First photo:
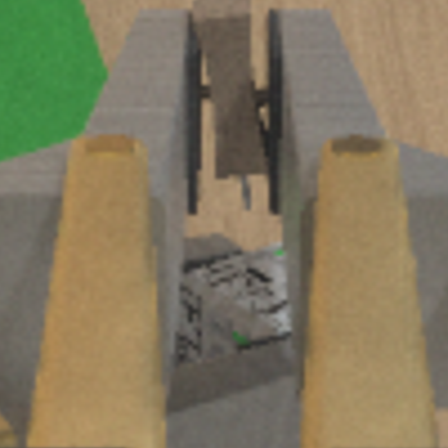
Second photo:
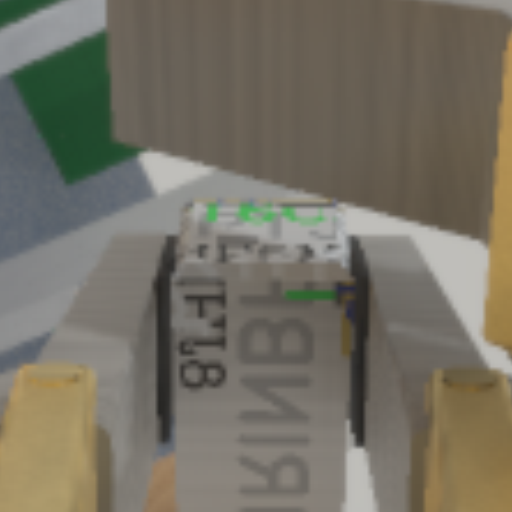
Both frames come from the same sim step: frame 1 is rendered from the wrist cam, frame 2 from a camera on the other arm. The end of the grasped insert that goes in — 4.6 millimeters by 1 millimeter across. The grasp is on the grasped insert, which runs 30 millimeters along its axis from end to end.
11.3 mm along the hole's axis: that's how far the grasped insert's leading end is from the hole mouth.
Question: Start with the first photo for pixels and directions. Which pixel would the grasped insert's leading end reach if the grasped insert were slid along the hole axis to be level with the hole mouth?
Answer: (246, 274)
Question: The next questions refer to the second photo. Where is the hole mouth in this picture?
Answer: (237, 239)
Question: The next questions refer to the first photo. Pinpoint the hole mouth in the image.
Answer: (257, 275)
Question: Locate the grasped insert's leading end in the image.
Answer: (247, 201)
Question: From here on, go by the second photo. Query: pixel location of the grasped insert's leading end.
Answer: (227, 158)
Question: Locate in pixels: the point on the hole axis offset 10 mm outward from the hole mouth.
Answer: (237, 165)
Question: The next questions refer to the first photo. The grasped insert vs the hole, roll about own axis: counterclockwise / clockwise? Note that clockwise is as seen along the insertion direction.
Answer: Clockwise
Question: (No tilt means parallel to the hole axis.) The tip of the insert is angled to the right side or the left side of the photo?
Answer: It is angled to the right side.
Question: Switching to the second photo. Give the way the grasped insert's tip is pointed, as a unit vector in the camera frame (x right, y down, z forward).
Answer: [0.00, 0.83, 0.56]
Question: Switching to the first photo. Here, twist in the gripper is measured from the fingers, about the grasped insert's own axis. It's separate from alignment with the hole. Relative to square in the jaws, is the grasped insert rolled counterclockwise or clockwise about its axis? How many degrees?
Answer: Unclear from this view: probably between 7 degrees clockwise and 30 degrees counterclockwise. A closer look or another angle would help.
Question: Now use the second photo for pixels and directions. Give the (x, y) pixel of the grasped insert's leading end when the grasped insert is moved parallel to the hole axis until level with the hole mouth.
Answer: (228, 243)
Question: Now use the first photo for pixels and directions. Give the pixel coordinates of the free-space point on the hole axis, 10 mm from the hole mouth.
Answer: (259, 211)
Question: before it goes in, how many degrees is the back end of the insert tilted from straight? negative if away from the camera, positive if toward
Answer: +6°
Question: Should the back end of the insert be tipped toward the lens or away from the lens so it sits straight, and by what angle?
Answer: Away from the lens, 6°
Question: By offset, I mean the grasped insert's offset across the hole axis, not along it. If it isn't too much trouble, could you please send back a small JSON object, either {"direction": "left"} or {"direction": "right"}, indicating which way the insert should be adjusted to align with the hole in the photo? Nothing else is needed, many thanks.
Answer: {"direction": "right"}
